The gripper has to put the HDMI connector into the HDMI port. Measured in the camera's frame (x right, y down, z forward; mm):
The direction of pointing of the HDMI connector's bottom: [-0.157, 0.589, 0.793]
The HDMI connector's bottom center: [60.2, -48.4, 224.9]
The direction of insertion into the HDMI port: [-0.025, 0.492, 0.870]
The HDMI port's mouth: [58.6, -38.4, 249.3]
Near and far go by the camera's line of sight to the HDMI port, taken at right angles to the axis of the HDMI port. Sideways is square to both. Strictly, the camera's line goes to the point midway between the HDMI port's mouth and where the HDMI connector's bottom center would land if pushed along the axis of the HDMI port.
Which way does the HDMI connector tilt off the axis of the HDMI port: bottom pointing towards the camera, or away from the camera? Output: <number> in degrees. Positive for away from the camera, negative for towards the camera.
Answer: -9.5
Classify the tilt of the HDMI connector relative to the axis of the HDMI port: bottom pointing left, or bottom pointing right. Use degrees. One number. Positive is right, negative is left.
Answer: -4.3
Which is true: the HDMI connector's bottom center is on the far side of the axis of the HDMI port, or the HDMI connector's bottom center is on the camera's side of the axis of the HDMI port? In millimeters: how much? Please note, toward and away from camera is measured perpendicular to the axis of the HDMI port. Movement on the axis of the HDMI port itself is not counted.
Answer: 2.7 mm to the camera's side
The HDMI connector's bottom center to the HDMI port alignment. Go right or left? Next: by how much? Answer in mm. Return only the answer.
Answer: 2.1 mm left
